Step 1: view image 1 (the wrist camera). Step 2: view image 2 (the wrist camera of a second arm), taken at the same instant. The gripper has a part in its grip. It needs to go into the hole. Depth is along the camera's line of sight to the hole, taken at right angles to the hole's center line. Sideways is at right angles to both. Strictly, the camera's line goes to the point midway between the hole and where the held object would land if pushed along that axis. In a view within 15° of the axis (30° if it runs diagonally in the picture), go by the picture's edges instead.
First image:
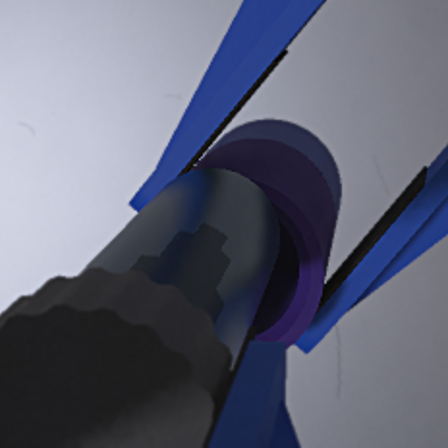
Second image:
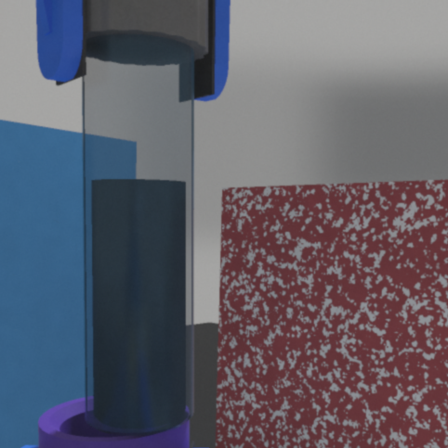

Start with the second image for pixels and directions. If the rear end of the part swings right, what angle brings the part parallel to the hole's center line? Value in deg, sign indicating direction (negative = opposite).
-0.1
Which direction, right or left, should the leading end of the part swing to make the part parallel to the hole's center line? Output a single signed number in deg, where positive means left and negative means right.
-0.1
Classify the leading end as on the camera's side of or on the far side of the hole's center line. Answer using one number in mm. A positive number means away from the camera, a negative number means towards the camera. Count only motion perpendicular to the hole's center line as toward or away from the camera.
-4.2
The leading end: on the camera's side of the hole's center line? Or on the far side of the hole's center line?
Camera's side
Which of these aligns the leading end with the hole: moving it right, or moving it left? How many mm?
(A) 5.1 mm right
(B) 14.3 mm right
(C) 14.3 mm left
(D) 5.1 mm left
D
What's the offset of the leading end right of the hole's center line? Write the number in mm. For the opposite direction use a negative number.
+5.1
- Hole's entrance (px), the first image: (227, 273)
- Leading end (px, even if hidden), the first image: (211, 236)
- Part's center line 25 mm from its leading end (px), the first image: (186, 275)
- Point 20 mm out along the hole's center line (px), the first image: (209, 308)
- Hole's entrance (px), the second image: (115, 414)
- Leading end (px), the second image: (140, 418)
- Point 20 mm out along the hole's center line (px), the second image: (114, 322)
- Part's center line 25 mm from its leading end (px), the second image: (139, 300)
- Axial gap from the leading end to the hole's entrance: 0.2 mm
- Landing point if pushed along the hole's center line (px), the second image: (140, 419)
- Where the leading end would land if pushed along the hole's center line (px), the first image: (212, 235)
